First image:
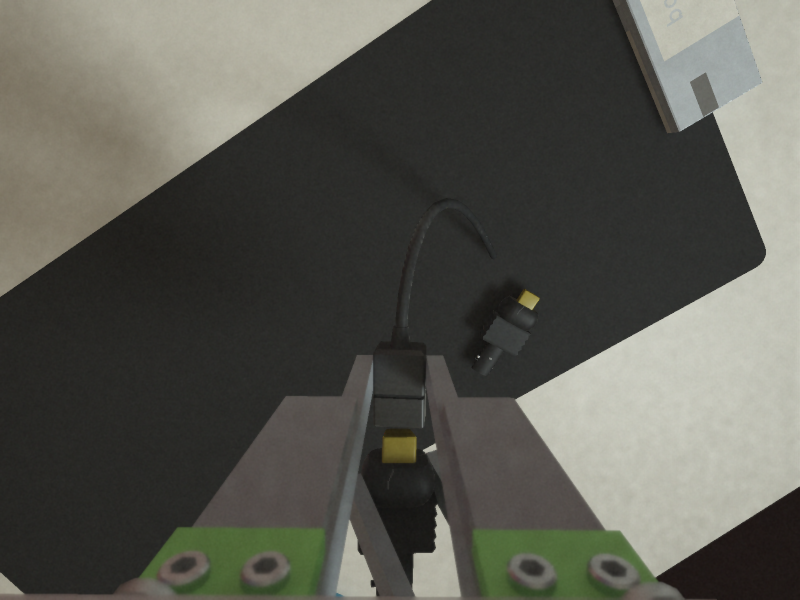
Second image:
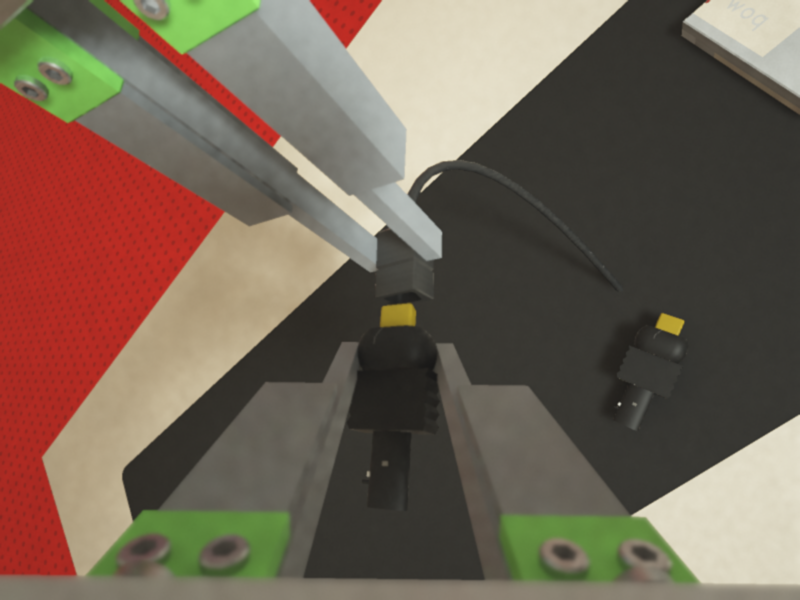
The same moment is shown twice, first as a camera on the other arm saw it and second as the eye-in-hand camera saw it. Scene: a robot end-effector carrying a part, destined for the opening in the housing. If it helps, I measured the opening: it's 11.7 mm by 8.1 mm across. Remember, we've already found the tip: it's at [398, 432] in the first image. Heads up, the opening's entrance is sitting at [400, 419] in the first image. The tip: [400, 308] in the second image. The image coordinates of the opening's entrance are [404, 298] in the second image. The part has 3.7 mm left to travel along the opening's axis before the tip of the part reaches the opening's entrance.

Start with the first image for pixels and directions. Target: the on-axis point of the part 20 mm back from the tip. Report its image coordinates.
[397, 493]

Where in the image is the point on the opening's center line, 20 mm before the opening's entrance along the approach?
[400, 478]

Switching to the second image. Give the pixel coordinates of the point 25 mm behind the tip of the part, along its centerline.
[395, 388]

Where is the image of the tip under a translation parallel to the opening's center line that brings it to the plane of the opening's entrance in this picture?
[400, 297]

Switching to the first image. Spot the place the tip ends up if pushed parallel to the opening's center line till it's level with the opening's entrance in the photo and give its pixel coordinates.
[398, 421]

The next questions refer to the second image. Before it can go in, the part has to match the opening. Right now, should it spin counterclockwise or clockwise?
counterclockwise

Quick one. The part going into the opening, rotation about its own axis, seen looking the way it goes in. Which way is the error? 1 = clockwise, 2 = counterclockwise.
1

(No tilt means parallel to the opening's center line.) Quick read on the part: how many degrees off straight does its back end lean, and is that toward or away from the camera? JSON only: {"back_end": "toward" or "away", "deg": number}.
{"back_end": "toward", "deg": 1.5}

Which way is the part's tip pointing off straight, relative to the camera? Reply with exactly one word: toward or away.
away

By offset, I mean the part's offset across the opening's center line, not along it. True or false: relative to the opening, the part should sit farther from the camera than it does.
True

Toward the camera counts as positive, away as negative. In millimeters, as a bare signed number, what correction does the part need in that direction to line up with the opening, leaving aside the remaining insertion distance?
-1

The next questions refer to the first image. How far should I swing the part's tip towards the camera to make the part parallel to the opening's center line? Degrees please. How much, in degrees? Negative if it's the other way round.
2.5

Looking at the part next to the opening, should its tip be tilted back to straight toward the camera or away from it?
Its tip should be tilted back toward the camera.
